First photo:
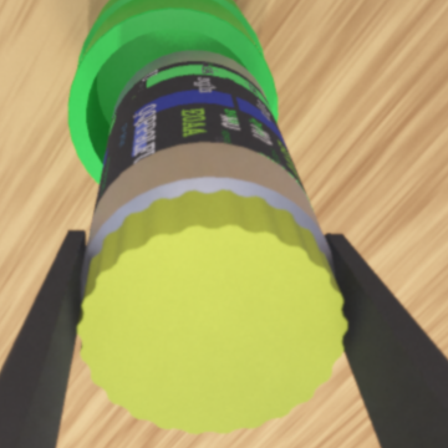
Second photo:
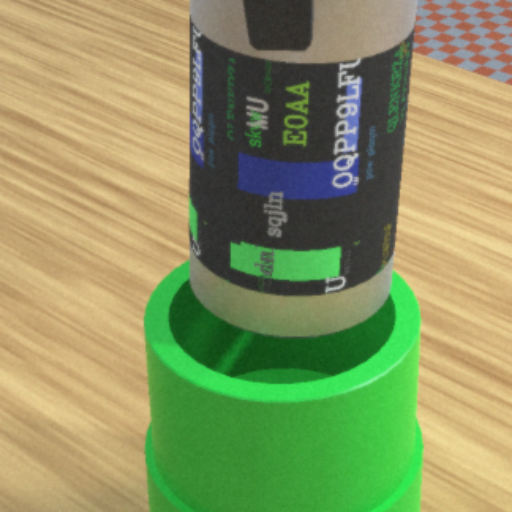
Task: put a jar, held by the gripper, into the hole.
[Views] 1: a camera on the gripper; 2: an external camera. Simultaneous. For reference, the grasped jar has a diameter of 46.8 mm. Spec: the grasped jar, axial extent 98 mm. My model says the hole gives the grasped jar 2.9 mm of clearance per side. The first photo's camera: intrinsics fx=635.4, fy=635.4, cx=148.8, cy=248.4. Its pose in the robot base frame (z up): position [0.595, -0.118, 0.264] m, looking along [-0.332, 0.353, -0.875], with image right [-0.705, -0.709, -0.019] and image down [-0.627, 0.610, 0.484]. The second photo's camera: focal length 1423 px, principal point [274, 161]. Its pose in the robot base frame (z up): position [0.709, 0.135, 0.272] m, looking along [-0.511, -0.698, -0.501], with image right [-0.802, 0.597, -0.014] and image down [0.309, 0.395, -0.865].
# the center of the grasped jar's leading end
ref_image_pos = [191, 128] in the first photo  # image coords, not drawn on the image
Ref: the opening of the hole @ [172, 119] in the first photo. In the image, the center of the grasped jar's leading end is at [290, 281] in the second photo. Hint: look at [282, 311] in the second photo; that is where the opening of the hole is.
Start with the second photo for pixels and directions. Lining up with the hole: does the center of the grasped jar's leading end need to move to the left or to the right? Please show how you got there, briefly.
Leading end at [290, 281], hole at [282, 311]
Gap along the axis ≈ 4.7 mm
Pushed straight in, it lands at [290, 298]
Its miss has a component of 8.4 px to the right
Scale that way ≈ 4.31 px/mm
Offset = 8.4 / 4.31 = 1.9 mm
So: left

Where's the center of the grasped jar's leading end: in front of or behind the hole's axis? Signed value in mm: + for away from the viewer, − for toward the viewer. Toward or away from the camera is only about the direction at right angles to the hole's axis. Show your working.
The second photo: leading end at [290, 281], hole at [282, 311]
The first photo: leading end at [191, 128], hole at [172, 119]
Let g be the gap along the axis, d the offset away from the second photo's camera, and s the offset to the right in the second photo
s ≈ 1.9 mm
In the second photo it looks 6.9 mm out along the axis: 0.81 g + 0.59 d = 6.9
In the first photo it looks 5.4 mm across the axis (right is positive): 1.0 d + 0.08 s = 5.4
Solving: g = 4.7 mm, d = 5.2 mm
So: 5.2

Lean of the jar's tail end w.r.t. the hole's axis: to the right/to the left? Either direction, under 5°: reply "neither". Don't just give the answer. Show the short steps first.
Leading end at [290, 281]
50 mm back along its center line: [298, 91]
If it were straight, that would be at [288, 90]
The difference has a component of 10.7 px to the right
At about 4.66 px/mm, that's 10.7 / 4.66 = 2.3 mm
Its tail end leans asin(2.3 / 50) = 3° that way, so its leading end points to the left
So: neither

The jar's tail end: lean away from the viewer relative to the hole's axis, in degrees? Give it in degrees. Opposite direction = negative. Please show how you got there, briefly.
Leading end at [290, 281]
50 mm back along its center line: [298, 91]
If it were straight, that would be at [288, 90]
The difference has a component of 1.0 px toward the viewer
At about 2.14 px/mm, that's 1.0 / 2.14 = 0.5 mm
Its tail end leans asin(0.5 / 50) = 1° that way, so its leading end points away from the viewer
So: -1

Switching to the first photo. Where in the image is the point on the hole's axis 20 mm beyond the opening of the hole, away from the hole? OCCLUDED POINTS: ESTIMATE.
[173, 141]

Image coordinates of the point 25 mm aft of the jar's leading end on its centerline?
[194, 162]

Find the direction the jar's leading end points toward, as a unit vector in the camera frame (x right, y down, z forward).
[0.02, -0.52, 0.85]

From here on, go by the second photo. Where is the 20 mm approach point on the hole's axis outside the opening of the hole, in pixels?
[281, 238]

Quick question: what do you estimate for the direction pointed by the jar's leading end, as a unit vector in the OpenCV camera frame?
[-0.03, 0.86, 0.51]

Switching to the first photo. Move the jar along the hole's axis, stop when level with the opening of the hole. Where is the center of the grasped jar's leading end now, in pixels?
[190, 123]

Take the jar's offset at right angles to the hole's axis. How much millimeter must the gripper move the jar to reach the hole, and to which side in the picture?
5.3 mm to the left
